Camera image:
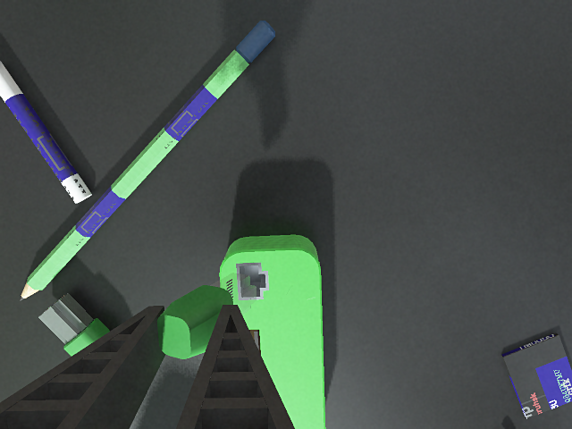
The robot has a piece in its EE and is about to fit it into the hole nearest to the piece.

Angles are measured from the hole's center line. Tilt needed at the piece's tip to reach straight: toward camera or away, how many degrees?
Away, 6.9°
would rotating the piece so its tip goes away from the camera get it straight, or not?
yes
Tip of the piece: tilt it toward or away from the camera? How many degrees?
Away, 6.9°
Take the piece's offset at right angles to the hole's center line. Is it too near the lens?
Yes
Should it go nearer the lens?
No
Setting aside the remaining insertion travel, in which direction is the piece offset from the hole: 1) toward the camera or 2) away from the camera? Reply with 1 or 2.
1
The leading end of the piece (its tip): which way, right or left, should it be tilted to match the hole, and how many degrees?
Left, 24.4°
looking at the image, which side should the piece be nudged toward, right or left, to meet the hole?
right
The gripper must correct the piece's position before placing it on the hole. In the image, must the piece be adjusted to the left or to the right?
To the right
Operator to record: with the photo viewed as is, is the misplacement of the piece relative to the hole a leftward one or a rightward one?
Leftward
